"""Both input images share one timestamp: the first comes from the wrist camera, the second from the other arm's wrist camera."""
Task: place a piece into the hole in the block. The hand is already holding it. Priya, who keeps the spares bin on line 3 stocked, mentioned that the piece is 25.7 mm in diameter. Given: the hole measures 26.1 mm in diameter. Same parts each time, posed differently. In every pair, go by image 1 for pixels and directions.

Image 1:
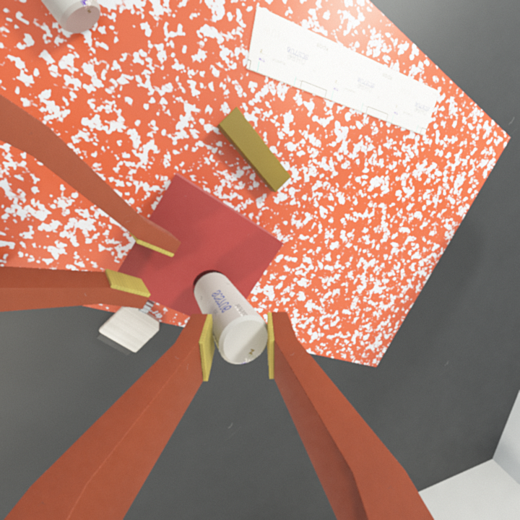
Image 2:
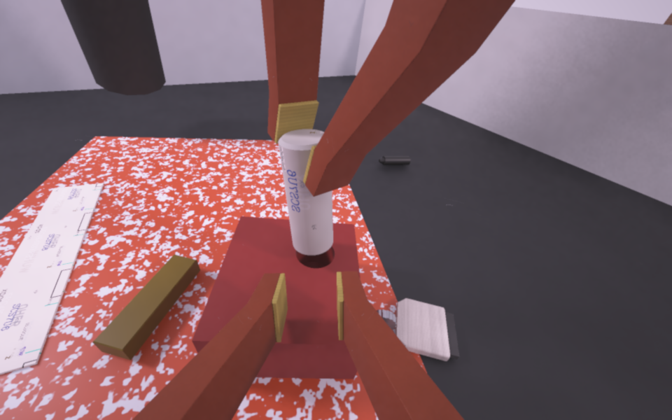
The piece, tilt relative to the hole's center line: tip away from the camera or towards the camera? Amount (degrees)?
2.7 degrees away
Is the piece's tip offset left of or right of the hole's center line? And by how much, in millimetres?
0.8 mm right
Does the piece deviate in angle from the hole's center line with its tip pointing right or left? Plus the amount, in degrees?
7.7 degrees left
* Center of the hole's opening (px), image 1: [210, 285]
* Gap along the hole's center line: 10.4 mm

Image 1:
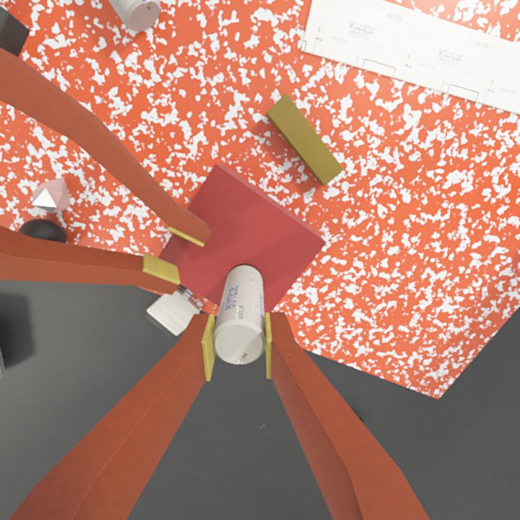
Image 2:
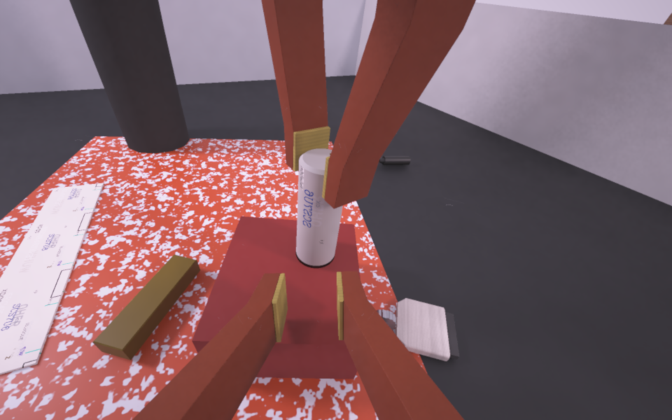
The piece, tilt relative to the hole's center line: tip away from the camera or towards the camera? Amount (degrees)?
0.0 degrees
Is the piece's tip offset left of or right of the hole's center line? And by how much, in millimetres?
0.0 mm
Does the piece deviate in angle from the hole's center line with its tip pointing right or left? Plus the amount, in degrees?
0.0 degrees
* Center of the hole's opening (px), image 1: [244, 280]
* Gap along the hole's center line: 0.7 mm

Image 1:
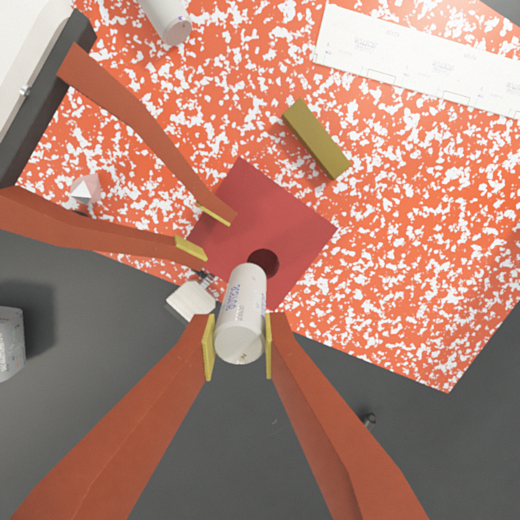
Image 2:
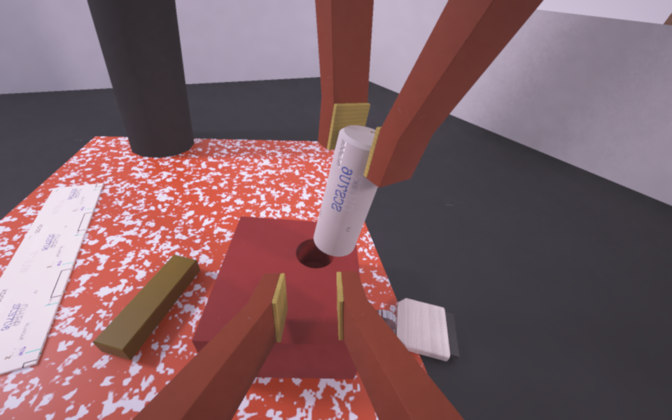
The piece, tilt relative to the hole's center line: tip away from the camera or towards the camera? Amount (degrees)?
6.1 degrees towards
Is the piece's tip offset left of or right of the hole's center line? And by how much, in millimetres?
11.0 mm left
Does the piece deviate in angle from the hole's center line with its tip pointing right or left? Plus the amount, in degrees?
2.4 degrees right
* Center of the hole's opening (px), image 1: [262, 264]
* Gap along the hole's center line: 17.4 mm

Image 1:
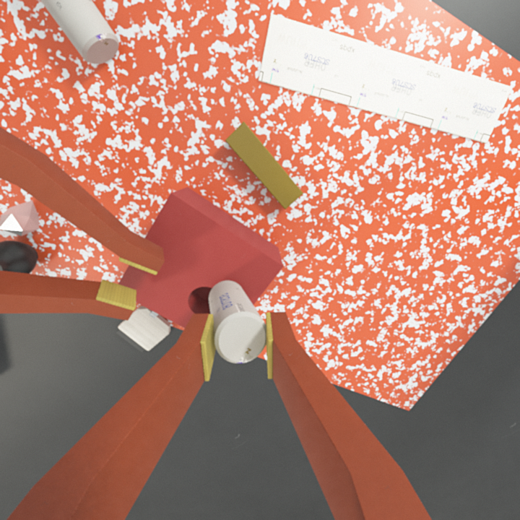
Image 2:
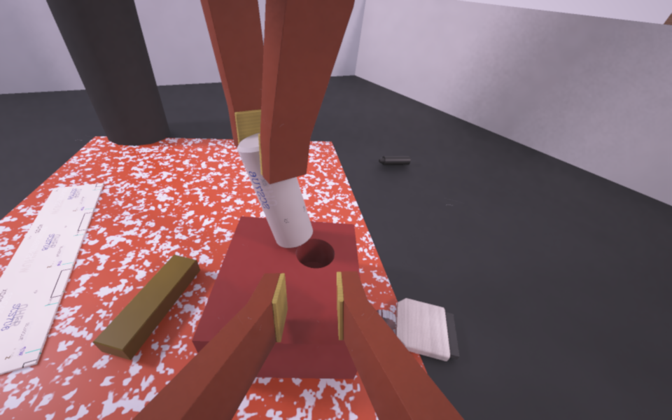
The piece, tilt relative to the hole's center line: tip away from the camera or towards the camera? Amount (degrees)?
15.2 degrees away
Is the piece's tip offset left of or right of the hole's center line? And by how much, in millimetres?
13.9 mm right
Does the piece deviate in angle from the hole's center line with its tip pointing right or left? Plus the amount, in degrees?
8.3 degrees left
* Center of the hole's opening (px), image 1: [205, 302]
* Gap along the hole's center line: 4.3 mm

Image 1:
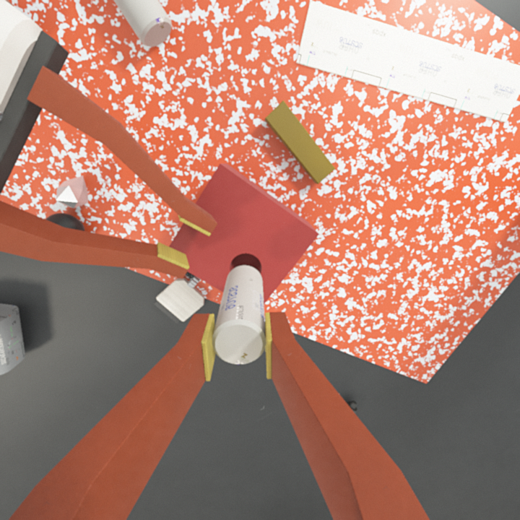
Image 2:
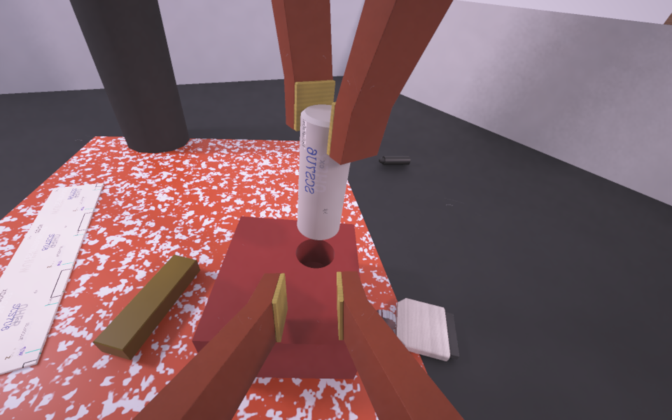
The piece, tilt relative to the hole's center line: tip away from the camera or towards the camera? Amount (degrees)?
0.1 degrees towards
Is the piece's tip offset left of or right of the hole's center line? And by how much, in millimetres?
0.0 mm
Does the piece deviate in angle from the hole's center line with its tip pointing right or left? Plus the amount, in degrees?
0.2 degrees left
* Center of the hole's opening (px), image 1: [245, 268]
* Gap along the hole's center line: 23.6 mm

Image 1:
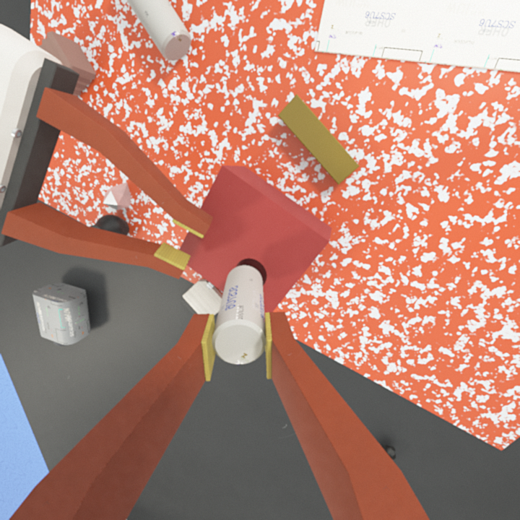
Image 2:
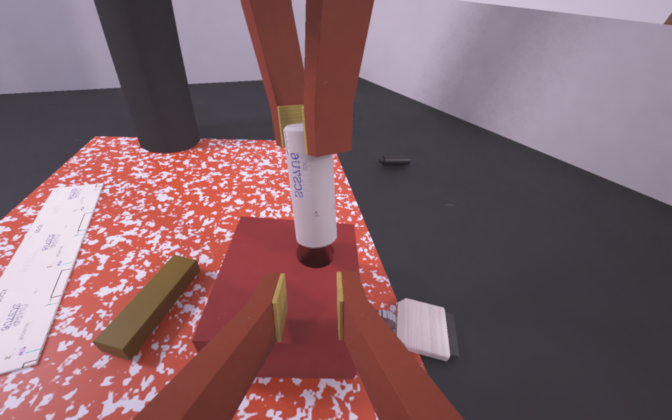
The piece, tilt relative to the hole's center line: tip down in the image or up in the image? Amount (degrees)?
1.2 degrees up
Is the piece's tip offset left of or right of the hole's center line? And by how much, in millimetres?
0.1 mm left
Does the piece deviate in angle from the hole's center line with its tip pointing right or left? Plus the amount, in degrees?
18.0 degrees left
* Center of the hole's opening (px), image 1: [250, 274]
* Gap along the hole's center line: 13.2 mm
